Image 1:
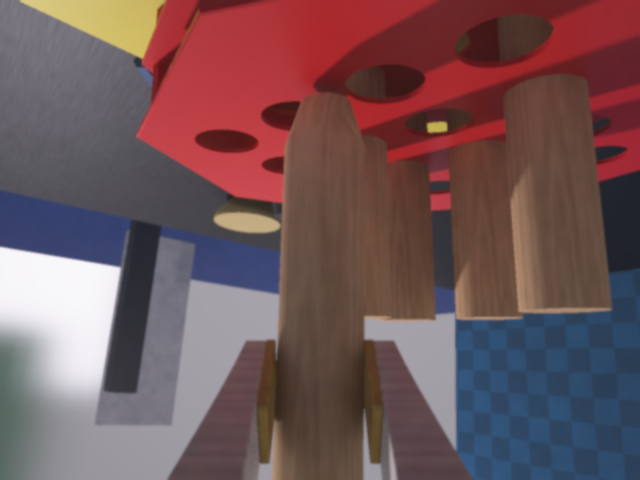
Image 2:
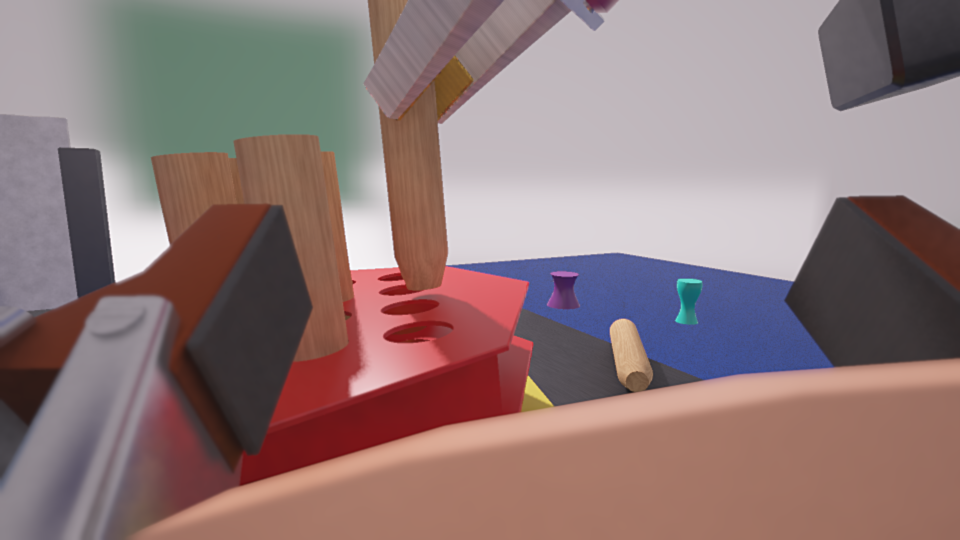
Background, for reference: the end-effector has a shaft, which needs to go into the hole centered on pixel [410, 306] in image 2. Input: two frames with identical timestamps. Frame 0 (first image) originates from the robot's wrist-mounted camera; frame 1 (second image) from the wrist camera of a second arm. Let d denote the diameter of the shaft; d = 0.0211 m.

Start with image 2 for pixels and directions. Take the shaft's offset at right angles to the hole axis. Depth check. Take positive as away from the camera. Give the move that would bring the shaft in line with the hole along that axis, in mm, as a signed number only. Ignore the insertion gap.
-14.6

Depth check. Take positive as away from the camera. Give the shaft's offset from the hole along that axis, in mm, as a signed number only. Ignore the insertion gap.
+14.6

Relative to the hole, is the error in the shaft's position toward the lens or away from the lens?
Away from the lens

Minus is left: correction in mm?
-6.2 mm

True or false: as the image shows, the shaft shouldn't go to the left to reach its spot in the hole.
False
